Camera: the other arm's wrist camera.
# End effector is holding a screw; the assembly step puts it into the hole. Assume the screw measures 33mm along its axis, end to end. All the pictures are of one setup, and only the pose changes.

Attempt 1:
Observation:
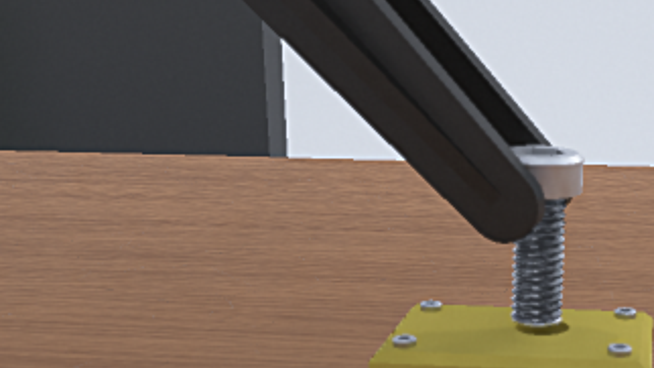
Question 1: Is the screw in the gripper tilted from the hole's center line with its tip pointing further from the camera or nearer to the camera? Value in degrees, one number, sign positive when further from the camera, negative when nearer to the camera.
1
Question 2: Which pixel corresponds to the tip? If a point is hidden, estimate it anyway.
(536, 319)
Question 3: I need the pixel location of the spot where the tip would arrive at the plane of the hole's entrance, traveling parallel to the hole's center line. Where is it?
(536, 328)

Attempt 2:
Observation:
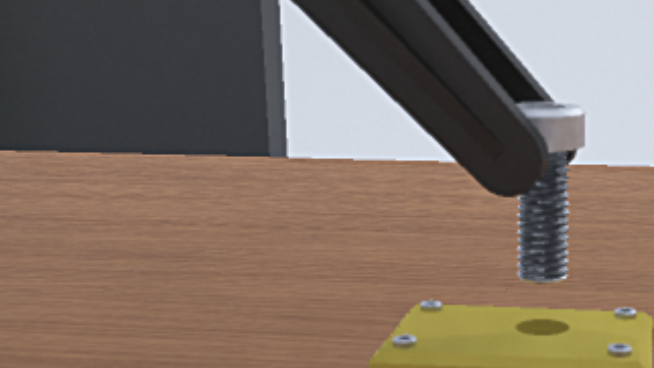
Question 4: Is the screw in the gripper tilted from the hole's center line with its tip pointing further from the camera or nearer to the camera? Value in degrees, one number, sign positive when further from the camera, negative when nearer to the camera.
0
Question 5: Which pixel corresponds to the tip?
(542, 277)
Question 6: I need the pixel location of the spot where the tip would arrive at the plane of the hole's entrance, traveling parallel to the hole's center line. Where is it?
(542, 327)

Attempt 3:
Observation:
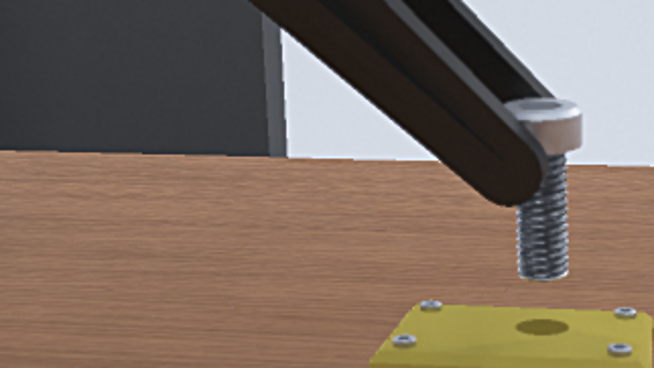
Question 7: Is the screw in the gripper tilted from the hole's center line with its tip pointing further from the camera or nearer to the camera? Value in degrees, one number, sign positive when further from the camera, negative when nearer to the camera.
6
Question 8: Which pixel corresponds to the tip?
(542, 274)
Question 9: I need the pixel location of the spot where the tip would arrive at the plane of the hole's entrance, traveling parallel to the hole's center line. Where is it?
(542, 326)

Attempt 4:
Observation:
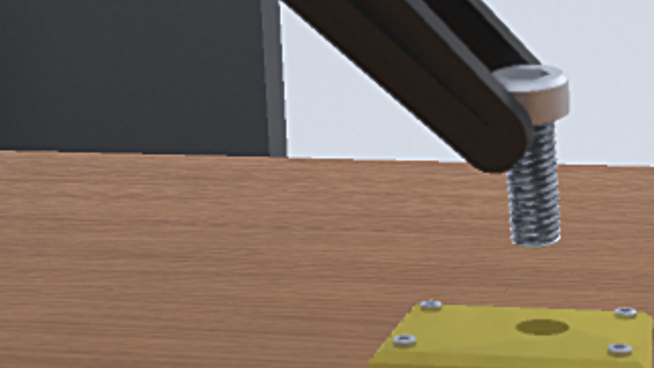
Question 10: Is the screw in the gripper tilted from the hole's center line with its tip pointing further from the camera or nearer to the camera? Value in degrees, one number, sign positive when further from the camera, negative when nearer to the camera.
10
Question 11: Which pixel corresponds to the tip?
(535, 239)
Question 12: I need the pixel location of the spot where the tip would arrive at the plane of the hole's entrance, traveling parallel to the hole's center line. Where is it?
(535, 320)

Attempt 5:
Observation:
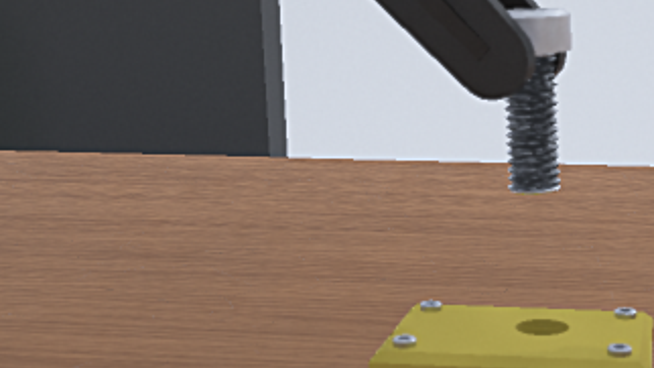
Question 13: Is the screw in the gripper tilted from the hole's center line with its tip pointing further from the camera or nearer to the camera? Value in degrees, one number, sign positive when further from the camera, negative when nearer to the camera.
0
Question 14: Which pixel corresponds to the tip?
(534, 190)
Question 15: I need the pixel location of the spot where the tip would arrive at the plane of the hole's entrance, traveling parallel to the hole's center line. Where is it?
(534, 329)

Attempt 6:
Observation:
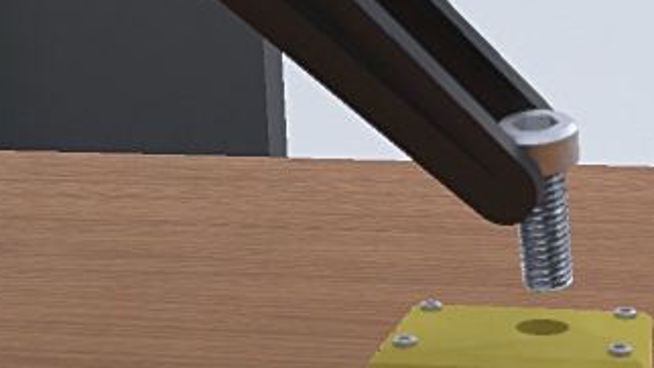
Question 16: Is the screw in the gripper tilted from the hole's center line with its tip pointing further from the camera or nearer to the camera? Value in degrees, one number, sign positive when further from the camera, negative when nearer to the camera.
13
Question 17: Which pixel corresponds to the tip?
(547, 281)
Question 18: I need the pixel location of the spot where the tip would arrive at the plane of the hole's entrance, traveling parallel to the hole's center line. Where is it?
(547, 323)

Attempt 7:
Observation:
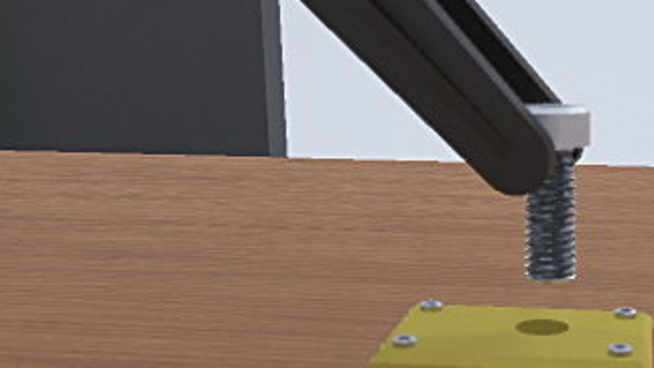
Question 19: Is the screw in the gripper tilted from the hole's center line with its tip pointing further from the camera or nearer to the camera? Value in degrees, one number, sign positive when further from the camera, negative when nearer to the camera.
-3
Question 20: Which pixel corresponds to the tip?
(550, 278)
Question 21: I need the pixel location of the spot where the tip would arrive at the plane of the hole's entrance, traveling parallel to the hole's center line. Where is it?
(550, 327)

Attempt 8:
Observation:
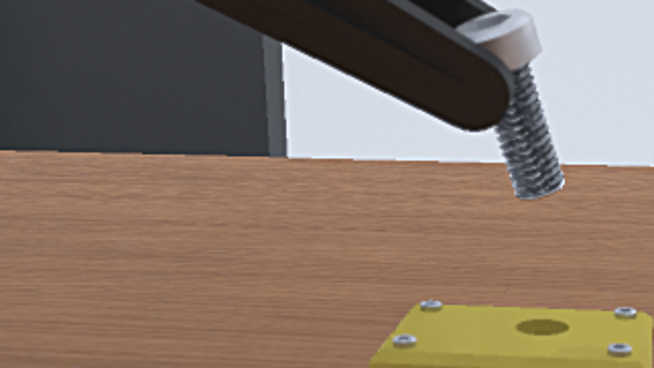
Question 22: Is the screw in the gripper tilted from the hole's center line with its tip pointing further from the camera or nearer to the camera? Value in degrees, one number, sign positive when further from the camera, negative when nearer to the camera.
12
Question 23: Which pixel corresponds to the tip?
(540, 189)
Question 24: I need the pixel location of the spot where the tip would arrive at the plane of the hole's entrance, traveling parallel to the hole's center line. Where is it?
(540, 329)
